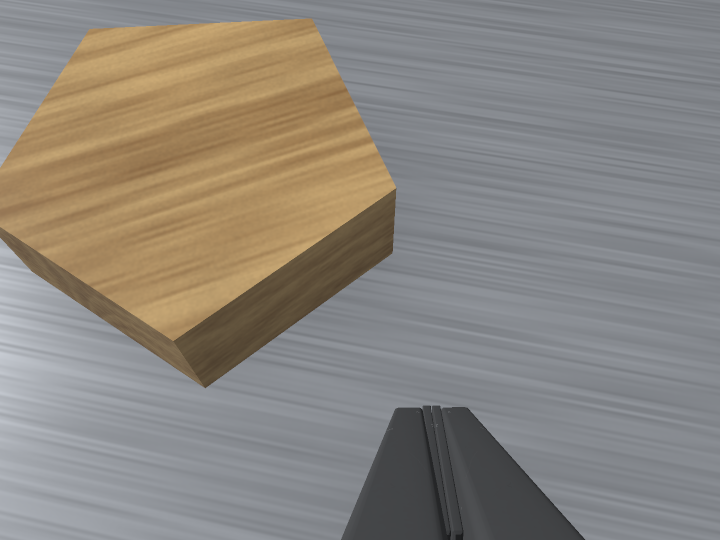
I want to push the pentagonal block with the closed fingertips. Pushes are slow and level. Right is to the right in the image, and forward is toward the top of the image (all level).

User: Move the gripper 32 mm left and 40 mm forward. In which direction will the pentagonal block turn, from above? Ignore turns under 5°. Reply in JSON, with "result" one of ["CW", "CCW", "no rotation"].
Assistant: {"result": "no rotation"}
